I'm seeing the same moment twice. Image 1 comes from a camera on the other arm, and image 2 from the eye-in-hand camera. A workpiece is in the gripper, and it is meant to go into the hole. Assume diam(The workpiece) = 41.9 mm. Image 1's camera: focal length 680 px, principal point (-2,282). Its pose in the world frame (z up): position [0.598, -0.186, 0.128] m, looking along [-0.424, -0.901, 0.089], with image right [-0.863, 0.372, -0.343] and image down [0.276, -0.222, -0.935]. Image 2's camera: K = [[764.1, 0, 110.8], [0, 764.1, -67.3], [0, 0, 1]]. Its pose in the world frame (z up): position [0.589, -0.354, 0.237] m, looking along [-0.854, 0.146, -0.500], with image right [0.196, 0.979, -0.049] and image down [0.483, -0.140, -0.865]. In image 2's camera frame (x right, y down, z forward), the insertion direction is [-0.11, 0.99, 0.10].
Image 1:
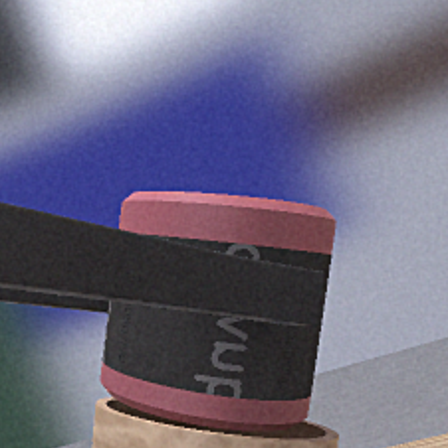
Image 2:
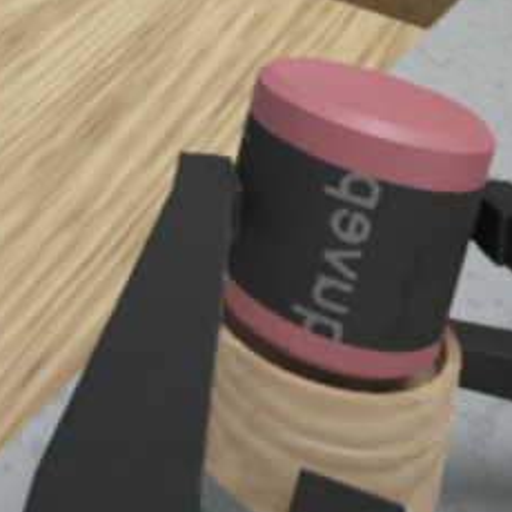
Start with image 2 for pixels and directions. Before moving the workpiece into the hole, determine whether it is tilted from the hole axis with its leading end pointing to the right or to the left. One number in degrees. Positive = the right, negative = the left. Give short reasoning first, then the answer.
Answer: Leading end at (317,307)
30 mm back along its center line: (357,156)
If it were straight, that would be at (340,153)
The difference has a component of 17.1 px to the right
At about 5.8 px/mm, that's 17.1 / 5.8 = 2.9 mm
Its back end leans asin(2.9 / 30) = 6° that way, so its leading end points to the left
So: -6

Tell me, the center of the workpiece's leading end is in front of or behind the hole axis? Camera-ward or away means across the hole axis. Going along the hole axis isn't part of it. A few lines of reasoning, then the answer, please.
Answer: Image 2: leading end at (317,307), hole at (324,312)
Image 1: leading end at (198,403), hole at (211,415)
Let g be the gap along the axis, d the offset away from image 2's camera, and s the offset to the right in image 2
s ≈ -1.4 mm
In image 2 it looks 0.6 mm out along the axis: 0.87 g + 0.49 d = 0.6
In image 1 it looks -2.7 mm across the axis (right is positive): 0.98 d + 0.17 s = -2.7
Solving: g = 2.1 mm, d = -2.5 mm
So: in front
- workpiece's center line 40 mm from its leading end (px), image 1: (224,214)
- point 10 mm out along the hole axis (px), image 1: (215,367)
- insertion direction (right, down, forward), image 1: [-0.09, 1.00, -0.03]
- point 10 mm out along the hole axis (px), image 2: (332,263)
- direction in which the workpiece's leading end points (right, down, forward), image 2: [-0.21, 0.97, 0.11]
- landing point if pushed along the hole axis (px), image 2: (316,317)
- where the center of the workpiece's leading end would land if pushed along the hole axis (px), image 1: (197,413)
